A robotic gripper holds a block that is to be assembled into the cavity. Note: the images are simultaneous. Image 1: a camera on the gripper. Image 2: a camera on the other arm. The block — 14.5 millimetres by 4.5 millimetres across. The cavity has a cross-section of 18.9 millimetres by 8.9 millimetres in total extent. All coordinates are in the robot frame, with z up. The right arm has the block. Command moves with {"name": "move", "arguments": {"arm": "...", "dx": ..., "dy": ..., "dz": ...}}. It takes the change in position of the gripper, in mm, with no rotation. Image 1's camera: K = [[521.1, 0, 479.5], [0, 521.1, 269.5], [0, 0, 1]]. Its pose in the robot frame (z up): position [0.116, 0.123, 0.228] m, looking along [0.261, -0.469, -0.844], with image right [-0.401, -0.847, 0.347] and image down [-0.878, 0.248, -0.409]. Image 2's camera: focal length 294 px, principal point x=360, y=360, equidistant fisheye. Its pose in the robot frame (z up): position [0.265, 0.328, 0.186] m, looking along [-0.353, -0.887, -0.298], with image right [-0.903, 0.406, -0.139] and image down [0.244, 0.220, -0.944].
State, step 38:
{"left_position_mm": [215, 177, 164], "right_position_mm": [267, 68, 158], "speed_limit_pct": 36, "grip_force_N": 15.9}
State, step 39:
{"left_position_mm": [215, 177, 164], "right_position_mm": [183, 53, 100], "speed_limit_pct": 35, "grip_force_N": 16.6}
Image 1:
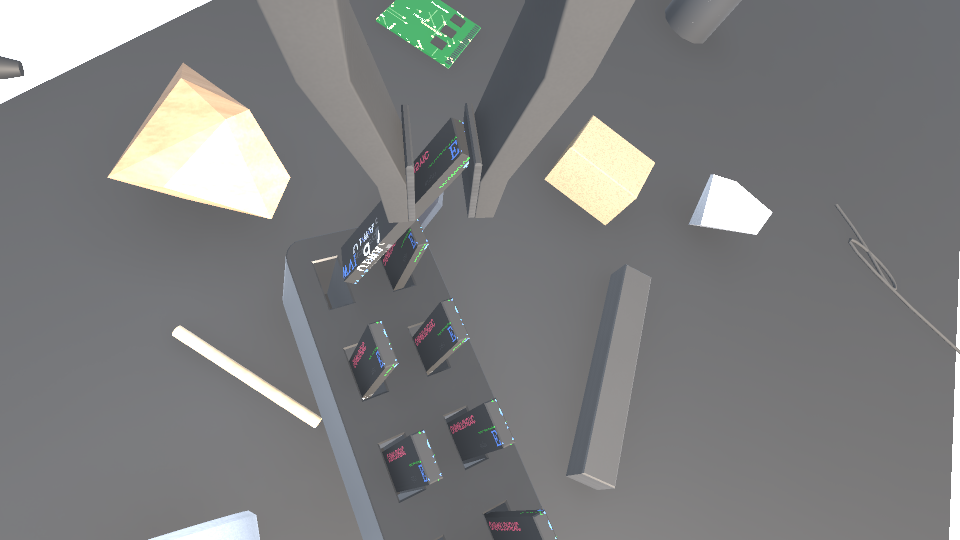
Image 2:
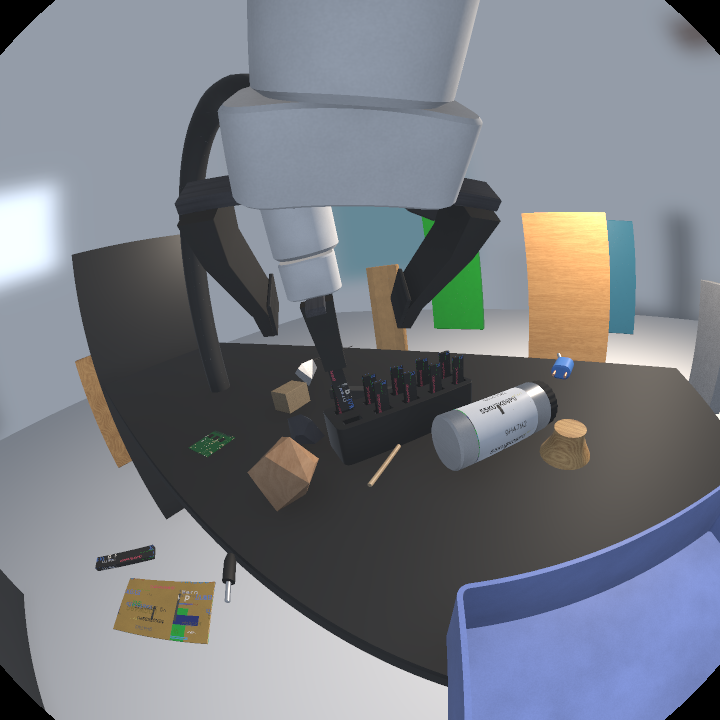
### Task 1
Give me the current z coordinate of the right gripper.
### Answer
100 mm
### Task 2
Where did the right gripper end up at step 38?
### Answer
[267, 68, 158]
